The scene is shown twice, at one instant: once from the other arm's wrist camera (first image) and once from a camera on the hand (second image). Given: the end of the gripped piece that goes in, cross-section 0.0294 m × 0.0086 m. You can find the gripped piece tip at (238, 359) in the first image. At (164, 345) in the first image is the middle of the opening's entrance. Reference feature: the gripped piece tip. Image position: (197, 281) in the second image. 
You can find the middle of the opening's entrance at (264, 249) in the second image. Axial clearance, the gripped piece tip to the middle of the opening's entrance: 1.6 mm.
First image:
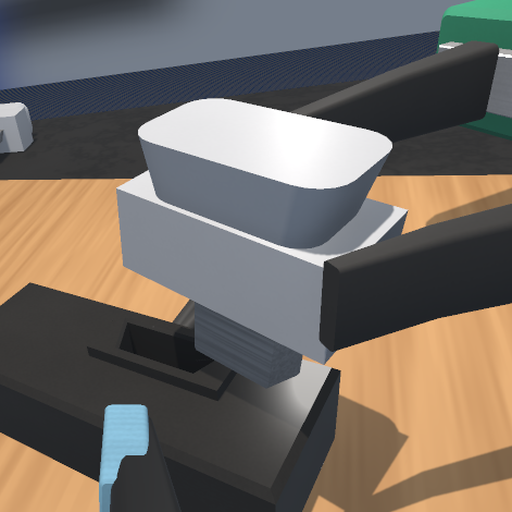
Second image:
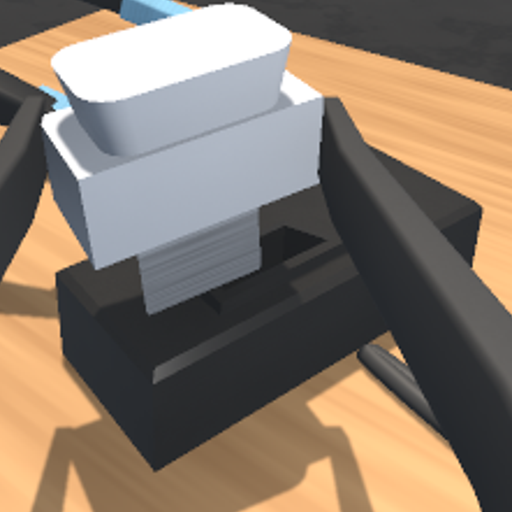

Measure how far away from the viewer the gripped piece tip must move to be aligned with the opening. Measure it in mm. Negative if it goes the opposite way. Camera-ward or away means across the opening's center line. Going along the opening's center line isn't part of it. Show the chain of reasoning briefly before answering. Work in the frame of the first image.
The first image: leading end at (238, 359), opening at (164, 345)
The second image: leading end at (197, 281), opening at (264, 249)
Let g be the gap along the axis, d the offset away from the first image's camera, and s the offset to the right in the first image
s ≈ 19.4 mm
In the first image it looks -6.2 mm out along the axis: 0.77 g + 0.64 d - 0.05 s = -6.2
In the second image it looks -15.0 mm across the axis (right is positive): 0.96 d - 0.28 s = -15.0
Solving: g = 1.5 mm, d = -10.0 mm
Answer: +10.0
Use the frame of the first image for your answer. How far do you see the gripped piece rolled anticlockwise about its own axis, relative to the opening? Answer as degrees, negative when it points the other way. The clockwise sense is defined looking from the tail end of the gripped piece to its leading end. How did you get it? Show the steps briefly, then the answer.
Across its leading end, its midline runs from (197, 337) to (285, 384)
Matched to the opening, that would run from (192, 341) to (289, 379)
So it's rolled about 9° clockwise
Answer: -9
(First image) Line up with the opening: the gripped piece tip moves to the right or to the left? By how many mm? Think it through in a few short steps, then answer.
Leading end at (238, 359), opening at (164, 345)
Gap along the axis ≈ 1.6 mm
Pushed straight in, it lands at (239, 364)
Its miss has a component of 72.3 px to the right
Scale that way ≈ 3.72 px/mm
Offset = 72.3 / 3.72 = 19.4 mm
Answer: 19.4 mm left
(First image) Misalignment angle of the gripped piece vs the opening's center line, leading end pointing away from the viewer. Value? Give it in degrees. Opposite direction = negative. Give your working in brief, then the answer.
Leading end at (238, 359)
50 mm back along its center line: (253, 184)
If it were straight, that would be at (230, 179)
The difference has a component of 6.4 px toward the viewer
At about 2.07 px/mm, that's 6.4 / 2.07 = 3.1 mm
Its tail end leans asin(3.1 / 50) = 4° that way, so its leading end points away from the viewer
Answer: +4
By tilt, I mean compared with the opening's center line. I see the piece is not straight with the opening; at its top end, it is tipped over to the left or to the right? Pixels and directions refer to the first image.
It is tipped to the right.
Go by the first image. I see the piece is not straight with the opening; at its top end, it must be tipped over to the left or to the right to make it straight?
It must be tipped to the left.
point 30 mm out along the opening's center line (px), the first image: (151, 254)
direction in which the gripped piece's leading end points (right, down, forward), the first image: [0.07, 0.78, 0.62]
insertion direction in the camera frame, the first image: [0.15, 0.81, 0.56]
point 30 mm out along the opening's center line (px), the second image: (269, 144)
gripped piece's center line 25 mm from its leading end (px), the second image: (187, 193)
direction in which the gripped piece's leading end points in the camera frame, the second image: [0.09, 0.87, 0.48]
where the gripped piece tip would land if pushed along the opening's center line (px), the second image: (197, 286)
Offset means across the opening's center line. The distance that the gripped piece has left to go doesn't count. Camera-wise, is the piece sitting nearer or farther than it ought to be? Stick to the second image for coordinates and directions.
nearer
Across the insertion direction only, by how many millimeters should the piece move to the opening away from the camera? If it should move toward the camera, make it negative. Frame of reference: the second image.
+15.1 mm
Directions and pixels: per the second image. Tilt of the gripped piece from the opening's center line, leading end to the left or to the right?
right
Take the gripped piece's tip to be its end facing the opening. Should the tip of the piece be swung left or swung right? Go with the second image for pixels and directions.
It should be swung left.
